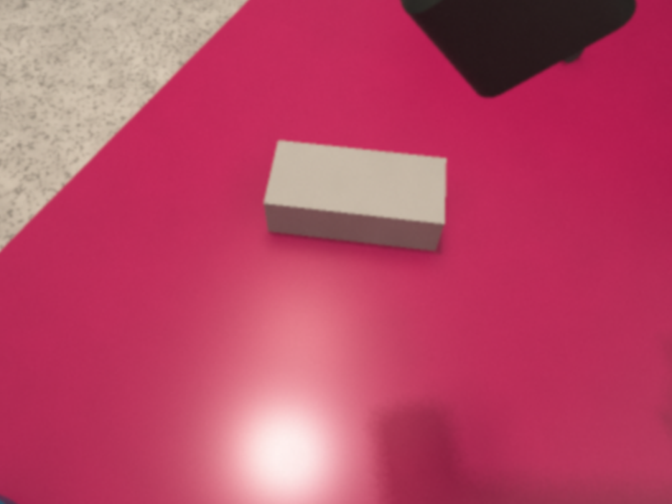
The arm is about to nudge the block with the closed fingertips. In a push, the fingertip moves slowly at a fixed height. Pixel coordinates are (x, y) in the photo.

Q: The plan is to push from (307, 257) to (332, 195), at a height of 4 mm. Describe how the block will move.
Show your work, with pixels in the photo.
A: In the photo, it goes mostly up.
The center of mass is at (356, 195). Projected to the push's height, it's at (355, 204).
The push's line passes left of the center of mass.
Pushing up, left of the center of mass, turns it clockwise.
Answer: It slides, and turns clockwise by about 25° (seen from above).
